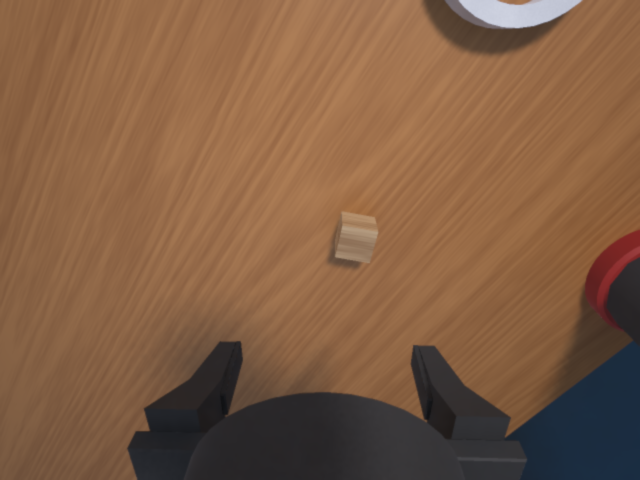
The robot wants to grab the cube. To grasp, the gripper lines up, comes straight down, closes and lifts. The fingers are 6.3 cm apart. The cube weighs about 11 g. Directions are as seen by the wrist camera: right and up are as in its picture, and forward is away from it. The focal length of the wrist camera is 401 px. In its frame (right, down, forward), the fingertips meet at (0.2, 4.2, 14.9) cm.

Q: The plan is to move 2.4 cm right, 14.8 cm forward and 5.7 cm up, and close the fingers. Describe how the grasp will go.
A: It's held firmly, and lifts cleanly.

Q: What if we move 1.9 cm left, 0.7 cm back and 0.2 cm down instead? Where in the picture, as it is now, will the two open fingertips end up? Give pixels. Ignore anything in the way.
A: (185, 361) and (363, 365)

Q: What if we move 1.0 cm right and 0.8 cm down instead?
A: (269, 372) and (439, 376)

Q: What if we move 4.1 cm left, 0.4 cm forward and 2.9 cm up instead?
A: (137, 272) and (300, 275)

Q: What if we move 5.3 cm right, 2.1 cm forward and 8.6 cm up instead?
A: (376, 136) and (525, 137)

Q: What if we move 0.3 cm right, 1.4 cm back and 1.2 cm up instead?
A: (244, 325) and (430, 329)

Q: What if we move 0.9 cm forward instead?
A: (246, 343) and (405, 347)

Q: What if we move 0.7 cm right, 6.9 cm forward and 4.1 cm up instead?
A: (279, 240) and (394, 242)
